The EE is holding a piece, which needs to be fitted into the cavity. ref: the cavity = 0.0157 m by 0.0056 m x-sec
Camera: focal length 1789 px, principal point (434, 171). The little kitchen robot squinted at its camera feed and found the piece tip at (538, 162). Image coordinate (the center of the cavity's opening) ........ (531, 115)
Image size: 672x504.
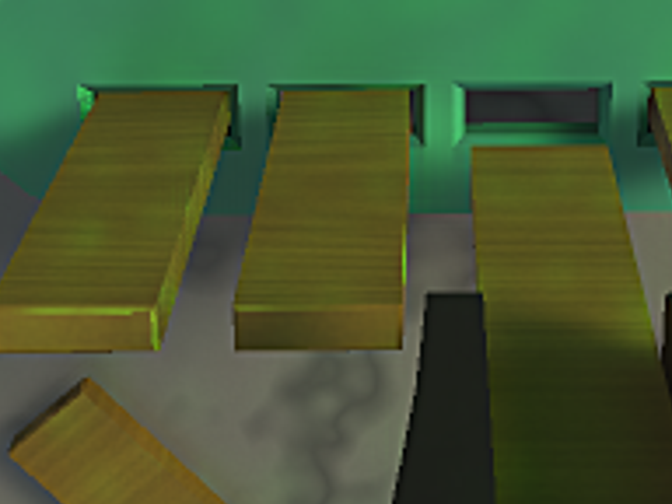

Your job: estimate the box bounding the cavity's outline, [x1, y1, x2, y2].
[463, 91, 601, 138]
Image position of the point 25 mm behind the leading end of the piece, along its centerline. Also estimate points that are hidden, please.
(552, 259)
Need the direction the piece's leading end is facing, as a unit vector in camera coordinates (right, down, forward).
[0.00, -0.37, 0.93]
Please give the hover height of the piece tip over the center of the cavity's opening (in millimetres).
12.7 mm
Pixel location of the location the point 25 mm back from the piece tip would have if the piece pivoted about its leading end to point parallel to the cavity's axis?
(552, 259)
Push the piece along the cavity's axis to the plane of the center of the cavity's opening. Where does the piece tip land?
(532, 122)
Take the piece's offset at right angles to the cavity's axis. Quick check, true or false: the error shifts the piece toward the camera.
False
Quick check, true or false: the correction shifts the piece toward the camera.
True
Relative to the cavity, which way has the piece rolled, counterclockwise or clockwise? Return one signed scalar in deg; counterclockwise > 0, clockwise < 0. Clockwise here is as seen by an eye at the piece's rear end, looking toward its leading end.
0
